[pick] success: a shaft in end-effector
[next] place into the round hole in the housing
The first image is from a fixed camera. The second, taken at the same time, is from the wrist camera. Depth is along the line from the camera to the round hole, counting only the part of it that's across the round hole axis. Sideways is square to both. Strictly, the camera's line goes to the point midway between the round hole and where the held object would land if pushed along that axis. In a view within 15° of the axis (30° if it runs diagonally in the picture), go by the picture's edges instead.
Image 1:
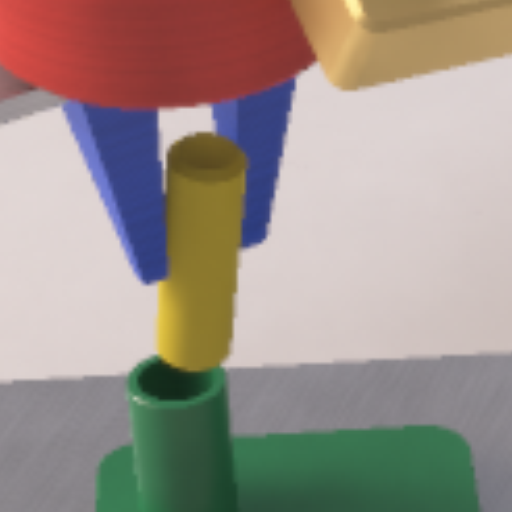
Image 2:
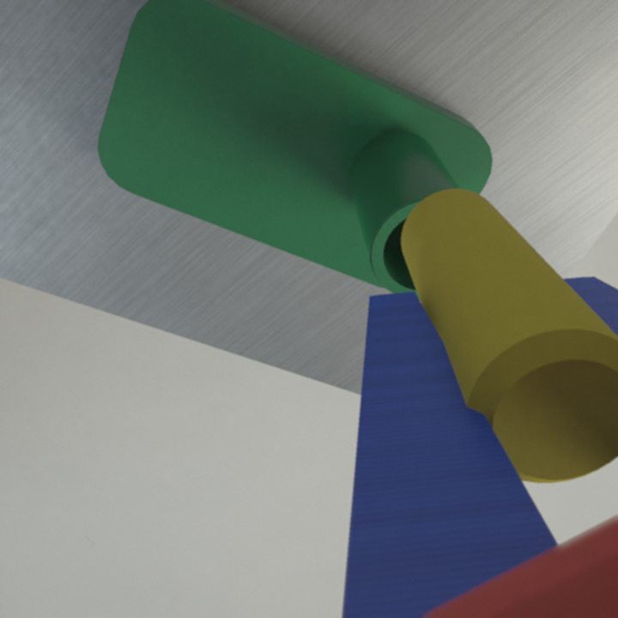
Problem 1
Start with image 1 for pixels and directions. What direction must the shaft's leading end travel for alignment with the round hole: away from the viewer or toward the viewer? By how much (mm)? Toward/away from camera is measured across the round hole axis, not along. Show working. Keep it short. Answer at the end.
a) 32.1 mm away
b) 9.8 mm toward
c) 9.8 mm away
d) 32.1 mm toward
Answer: Image 1: tip at (193, 352), round hole at (176, 378)
Image 2: tip at (449, 234), round hole at (428, 252)
Let g be the gap along the axis, d the offset away from image 1's camera, and s the offset to the right in image 1
s ≈ 4.3 mm
In image 1 it looks 5.7 mm out along the axis: 0.82 g + 0.57 d = 5.7
In image 2 it looks 4.5 mm across the axis (right is positive): -0.75 d - 0.67 s = 4.5
Solving: g = 13.8 mm, d = -9.8 mm
Answer: c
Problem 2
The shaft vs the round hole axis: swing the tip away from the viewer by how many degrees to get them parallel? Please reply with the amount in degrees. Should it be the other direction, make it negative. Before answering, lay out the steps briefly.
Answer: Tip at (193, 352)
50 mm back along its center line: (205, 176)
If it were straight, that would be at (175, 161)
The difference has a component of 14.6 px toward the viewer
At about 2.39 px/mm, that's 14.6 / 2.39 = 6.1 mm
Its tail end leans asin(6.1 / 50) = 7° that way, so its tip points away from the viewer
Answer: -7
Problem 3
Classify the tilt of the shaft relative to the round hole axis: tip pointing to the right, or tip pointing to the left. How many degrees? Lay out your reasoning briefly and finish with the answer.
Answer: Tip at (193, 352)
50 mm back along its center line: (205, 176)
If it were straight, that would be at (175, 161)
The difference has a component of 28.4 px to the right
At about 4.7 px/mm, that's 28.4 / 4.7 = 6.0 mm
Its tail end leans asin(6.0 / 50) = 7° that way, so its tip points to the left
Answer: Left, 7°
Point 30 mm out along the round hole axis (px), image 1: (165, 270)
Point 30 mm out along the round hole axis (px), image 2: (466, 339)
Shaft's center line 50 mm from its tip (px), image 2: (540, 383)
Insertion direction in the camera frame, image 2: [-0.06, -0.54, 0.84]
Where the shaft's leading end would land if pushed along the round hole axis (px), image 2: (432, 202)
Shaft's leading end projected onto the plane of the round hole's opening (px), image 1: (197, 401)
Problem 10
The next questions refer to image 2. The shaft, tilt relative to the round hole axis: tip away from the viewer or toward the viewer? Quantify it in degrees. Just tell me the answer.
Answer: Away, 10°
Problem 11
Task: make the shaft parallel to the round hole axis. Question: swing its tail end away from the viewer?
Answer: Yes
